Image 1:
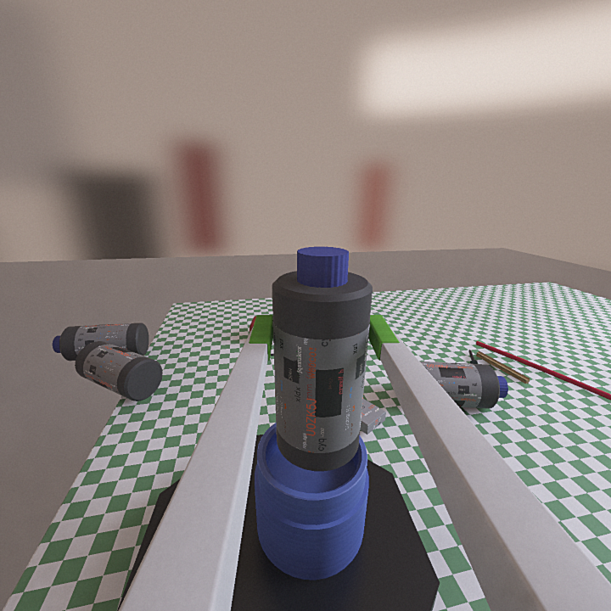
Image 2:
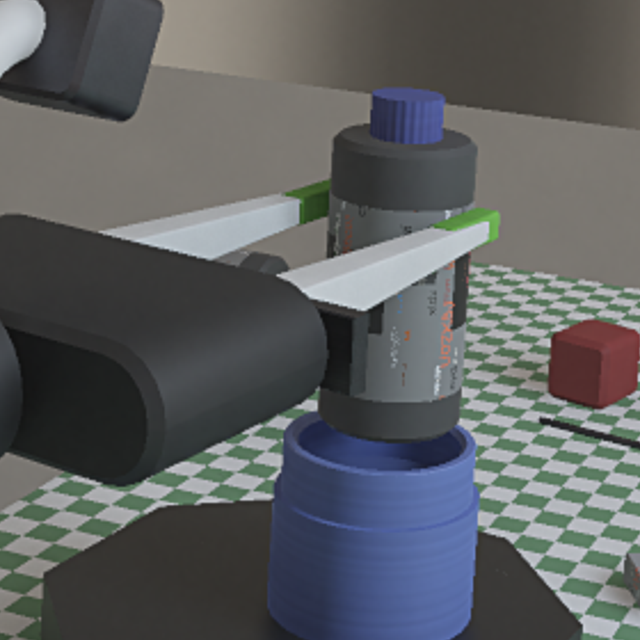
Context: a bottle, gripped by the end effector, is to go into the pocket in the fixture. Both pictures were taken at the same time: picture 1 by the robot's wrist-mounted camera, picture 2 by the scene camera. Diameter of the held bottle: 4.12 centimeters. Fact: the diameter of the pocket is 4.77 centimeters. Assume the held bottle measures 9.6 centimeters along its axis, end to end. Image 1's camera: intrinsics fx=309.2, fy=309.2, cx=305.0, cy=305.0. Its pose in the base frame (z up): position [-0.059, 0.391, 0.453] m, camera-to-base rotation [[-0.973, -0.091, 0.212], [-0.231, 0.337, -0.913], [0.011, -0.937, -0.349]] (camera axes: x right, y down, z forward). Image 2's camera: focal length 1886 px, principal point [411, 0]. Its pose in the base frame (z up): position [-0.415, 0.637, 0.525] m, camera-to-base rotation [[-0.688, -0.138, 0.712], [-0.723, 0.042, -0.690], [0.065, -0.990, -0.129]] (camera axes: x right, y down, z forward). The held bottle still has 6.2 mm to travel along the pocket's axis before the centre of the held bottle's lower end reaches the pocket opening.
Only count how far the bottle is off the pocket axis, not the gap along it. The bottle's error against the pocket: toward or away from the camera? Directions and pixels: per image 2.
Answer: Toward
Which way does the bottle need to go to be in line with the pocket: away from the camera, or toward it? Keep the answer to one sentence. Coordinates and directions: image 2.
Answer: It needs to go away from the camera.
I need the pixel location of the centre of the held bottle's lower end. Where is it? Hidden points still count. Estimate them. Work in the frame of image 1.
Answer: [317, 439]
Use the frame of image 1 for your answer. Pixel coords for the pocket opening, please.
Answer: [312, 448]
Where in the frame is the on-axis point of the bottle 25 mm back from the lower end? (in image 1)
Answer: [318, 398]
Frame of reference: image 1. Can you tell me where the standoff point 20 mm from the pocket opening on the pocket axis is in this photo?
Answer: [312, 417]
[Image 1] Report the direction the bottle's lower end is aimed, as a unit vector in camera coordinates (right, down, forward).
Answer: [-0.01, 0.94, 0.35]
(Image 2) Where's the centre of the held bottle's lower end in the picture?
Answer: [388, 419]
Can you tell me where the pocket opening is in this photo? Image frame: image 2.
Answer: [380, 437]
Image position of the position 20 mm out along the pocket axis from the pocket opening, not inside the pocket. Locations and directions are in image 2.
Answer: [384, 371]
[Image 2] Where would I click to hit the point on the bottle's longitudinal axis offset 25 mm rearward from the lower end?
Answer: [393, 336]
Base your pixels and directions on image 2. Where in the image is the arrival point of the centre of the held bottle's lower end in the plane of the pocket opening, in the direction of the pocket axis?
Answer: [387, 440]
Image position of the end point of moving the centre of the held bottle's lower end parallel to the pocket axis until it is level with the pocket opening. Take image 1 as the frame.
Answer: [317, 449]
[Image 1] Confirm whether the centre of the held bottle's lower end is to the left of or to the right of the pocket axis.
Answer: Right
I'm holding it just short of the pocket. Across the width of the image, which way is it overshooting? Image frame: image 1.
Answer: To the right.
